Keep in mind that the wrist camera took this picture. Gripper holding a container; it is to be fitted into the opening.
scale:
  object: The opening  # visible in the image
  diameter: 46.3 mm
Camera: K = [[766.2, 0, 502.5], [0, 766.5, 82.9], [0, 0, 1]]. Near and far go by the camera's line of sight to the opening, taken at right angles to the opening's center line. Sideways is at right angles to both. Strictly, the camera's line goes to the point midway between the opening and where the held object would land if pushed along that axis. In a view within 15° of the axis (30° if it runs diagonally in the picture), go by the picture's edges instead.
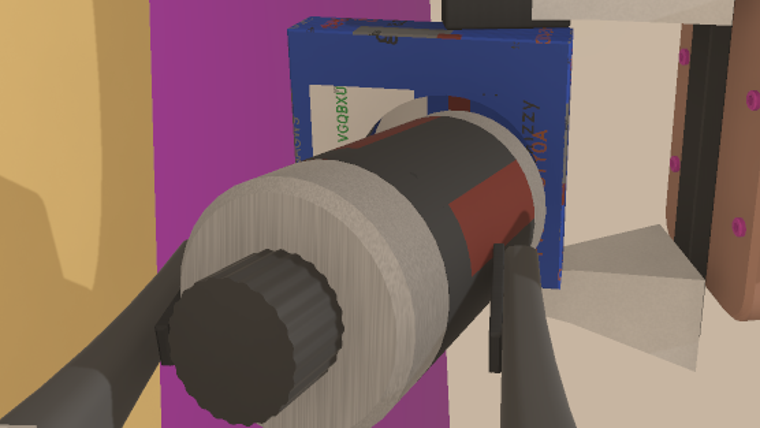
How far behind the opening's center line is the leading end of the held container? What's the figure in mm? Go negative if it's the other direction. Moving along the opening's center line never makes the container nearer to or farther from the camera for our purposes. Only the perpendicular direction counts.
-2.5
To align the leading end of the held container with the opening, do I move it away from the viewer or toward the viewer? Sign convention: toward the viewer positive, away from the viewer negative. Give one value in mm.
-2.5
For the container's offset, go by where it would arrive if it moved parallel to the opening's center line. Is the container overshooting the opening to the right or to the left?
right
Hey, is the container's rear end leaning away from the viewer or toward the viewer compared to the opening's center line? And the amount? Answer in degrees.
toward, 3.0°
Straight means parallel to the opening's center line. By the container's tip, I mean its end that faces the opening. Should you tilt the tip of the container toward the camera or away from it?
toward
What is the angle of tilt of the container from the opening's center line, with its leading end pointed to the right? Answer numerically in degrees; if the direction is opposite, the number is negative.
15.1
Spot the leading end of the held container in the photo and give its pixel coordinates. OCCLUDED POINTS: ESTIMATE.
(462, 197)
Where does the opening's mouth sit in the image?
(446, 184)
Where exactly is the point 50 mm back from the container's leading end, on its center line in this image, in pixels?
(352, 270)
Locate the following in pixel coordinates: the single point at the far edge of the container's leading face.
(431, 263)
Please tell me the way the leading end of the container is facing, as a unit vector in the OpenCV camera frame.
[0.34, -0.12, 0.93]
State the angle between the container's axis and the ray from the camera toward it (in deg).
27.4°
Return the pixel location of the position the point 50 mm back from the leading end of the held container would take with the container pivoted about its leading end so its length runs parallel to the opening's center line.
(412, 317)
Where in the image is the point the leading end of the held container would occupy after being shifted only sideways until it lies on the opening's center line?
(440, 198)
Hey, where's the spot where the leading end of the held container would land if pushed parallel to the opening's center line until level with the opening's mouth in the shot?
(467, 184)
